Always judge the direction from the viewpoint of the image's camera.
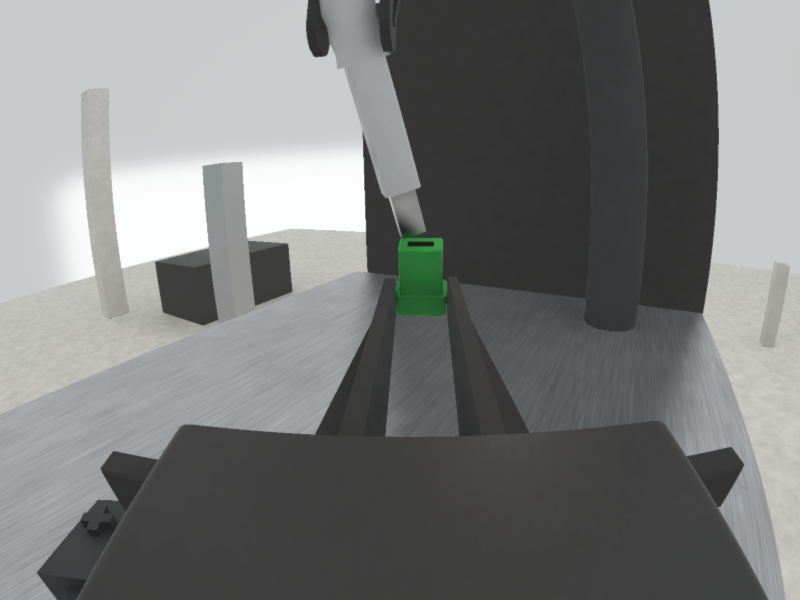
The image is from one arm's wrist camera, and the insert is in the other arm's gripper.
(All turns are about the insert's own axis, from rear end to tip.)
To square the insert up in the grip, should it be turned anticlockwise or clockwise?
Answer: Clockwise

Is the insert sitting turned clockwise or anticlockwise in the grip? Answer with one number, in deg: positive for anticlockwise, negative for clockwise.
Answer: 20

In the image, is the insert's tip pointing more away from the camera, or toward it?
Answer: Away
